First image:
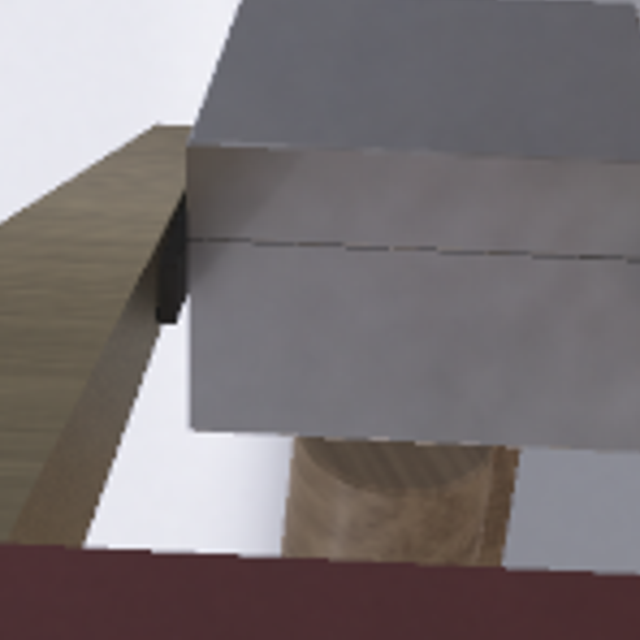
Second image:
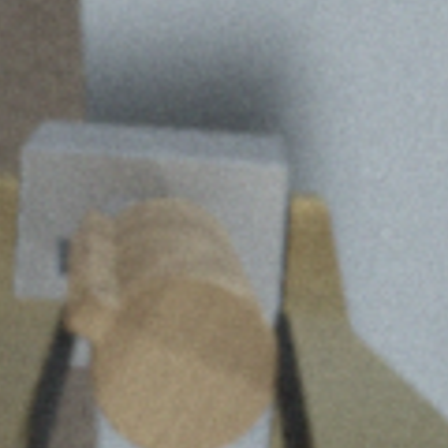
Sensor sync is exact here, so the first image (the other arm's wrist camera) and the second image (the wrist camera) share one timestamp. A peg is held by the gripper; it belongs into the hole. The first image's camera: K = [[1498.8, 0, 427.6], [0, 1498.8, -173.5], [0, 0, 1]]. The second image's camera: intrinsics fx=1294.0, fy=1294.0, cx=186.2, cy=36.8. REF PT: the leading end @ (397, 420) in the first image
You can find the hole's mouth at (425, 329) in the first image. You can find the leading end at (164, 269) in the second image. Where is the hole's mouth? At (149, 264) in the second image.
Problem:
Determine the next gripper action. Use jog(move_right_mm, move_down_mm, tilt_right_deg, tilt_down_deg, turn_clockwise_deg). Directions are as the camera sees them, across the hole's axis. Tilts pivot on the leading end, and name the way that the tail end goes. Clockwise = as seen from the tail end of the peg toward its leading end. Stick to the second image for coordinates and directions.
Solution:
jog(-2.3, 2.2, -5, 0, -26)
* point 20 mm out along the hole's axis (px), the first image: (417, 530)
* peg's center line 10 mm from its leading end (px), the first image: (384, 515)
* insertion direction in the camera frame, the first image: [0.04, -0.96, -0.28]
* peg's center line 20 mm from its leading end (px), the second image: (174, 316)
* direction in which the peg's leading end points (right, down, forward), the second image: [-0.07, -0.07, 1.00]
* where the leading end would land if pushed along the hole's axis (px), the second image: (166, 248)
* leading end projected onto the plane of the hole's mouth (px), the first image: (401, 311)
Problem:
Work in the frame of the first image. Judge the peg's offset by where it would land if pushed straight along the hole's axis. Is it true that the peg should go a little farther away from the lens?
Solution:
No
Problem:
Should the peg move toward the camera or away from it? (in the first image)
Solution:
toward
